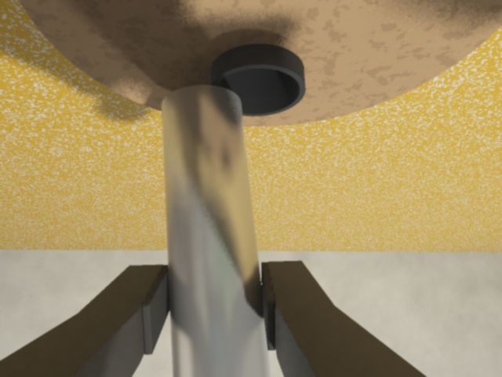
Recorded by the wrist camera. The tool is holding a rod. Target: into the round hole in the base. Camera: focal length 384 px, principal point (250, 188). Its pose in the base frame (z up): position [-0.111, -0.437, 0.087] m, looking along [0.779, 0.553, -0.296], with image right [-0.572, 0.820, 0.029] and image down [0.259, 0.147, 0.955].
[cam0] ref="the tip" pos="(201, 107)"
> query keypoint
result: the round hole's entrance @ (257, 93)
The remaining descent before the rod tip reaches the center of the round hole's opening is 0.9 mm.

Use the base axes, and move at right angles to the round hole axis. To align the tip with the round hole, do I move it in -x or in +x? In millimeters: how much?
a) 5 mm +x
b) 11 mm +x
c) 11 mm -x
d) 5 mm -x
c

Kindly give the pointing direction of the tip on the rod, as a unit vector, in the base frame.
[0.05, -0.06, -1.00]

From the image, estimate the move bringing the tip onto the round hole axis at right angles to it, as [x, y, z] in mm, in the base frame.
[-11.2, 8.8, 0.0]

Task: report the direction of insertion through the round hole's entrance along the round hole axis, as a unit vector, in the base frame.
[0.00, 0.00, -1.00]

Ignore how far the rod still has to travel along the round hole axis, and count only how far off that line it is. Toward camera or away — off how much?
5 mm away from the camera.

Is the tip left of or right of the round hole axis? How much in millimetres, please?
Left, 13 mm

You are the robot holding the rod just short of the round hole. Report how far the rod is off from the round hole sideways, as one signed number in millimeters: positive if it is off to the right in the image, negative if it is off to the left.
-13 mm

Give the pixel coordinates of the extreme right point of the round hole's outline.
(299, 93)

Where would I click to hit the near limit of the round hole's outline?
(260, 68)

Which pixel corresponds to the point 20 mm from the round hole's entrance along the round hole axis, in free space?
(260, 173)

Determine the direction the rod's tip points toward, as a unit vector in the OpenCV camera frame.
[-0.11, -0.95, 0.30]

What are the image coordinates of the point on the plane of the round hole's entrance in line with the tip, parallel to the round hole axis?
(201, 103)
